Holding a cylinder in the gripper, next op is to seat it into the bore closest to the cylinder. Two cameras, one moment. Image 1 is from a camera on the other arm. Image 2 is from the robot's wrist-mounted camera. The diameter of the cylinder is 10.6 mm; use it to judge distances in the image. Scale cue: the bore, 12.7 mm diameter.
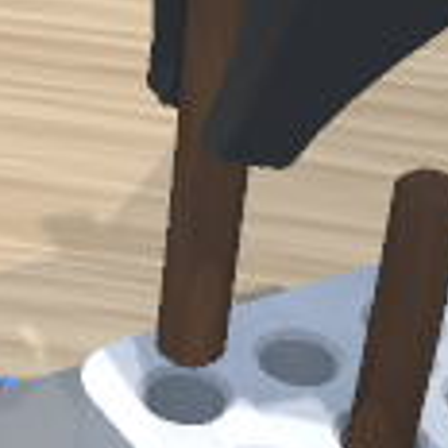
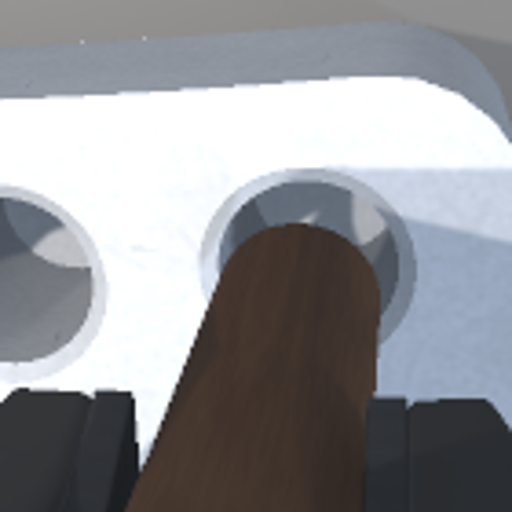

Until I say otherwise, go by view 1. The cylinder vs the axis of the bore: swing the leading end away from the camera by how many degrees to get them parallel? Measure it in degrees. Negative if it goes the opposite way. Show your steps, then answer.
Leading end at (189, 350)
50 mm back along its center line: (223, 54)
If it were straight, that would be at (223, 55)
The difference has a component of 0.3 px further from the camera
At about 3.35 px/mm, that's 0.3 / 3.35 = 0.1 mm
Its back end leans asin(0.1 / 50) = 0° that way
So: 0
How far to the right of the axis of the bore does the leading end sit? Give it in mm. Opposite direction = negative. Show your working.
Leading end at (189, 350), bore at (185, 393)
Gap along the axis ≈ 8.4 mm
Pushed straight in, it lands at (184, 394)
Its miss has a component of 1.2 px to the left
Scale that way ≈ 6.5 px/mm
Offset = 1.2 / 6.5 = 0.2 mm
So: -0.2
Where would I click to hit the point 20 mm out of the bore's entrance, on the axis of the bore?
(198, 287)
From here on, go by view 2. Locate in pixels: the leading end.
(299, 295)
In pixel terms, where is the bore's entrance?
(307, 269)
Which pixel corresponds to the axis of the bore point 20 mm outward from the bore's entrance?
(290, 346)
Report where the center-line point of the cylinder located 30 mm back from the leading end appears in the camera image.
(267, 436)
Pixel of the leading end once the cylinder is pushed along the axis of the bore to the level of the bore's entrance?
(306, 266)
